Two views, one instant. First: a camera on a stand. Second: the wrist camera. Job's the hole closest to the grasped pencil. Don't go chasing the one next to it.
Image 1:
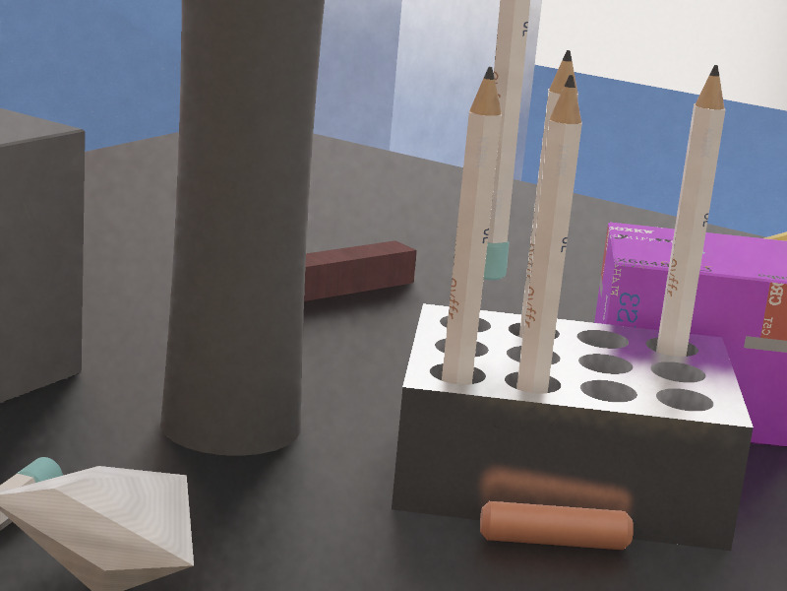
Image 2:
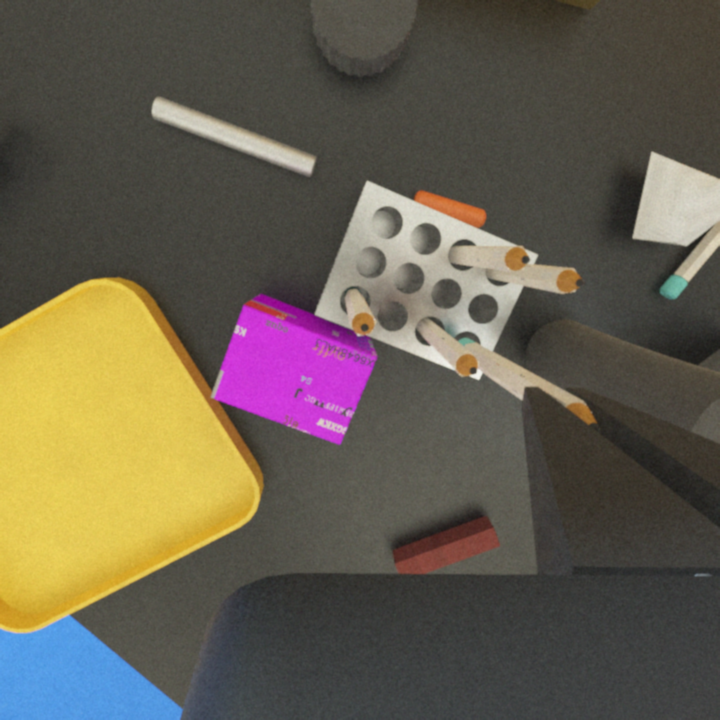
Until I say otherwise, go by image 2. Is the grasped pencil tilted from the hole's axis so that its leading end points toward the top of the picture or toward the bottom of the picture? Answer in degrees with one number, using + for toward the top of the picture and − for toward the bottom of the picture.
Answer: -1
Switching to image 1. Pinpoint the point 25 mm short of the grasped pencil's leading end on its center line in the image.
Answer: [498, 185]
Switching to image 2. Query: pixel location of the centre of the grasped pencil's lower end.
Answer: [464, 347]
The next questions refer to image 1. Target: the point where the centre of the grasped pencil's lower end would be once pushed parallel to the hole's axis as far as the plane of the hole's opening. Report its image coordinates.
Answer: [484, 326]
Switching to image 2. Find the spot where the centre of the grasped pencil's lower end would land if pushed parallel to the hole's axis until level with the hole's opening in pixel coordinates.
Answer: [456, 341]
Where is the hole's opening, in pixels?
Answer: [466, 346]
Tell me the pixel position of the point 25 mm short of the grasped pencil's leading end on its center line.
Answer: [482, 359]
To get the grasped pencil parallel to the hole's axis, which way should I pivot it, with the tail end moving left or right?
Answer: left
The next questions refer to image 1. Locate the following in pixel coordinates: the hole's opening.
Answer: [465, 323]
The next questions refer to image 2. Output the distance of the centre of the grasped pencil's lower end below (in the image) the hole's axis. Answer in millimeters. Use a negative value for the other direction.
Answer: -2
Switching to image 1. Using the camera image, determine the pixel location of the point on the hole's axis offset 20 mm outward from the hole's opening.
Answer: [472, 252]
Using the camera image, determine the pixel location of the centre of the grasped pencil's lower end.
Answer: [489, 276]
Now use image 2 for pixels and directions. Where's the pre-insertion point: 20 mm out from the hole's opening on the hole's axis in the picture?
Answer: [478, 355]
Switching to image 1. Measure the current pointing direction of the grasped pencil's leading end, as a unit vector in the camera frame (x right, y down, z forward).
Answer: [-0.06, 0.93, 0.35]
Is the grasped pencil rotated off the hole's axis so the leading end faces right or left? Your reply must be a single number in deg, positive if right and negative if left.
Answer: +1
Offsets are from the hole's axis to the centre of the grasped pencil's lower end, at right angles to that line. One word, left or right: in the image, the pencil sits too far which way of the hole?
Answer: right
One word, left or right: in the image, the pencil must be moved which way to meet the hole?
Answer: left
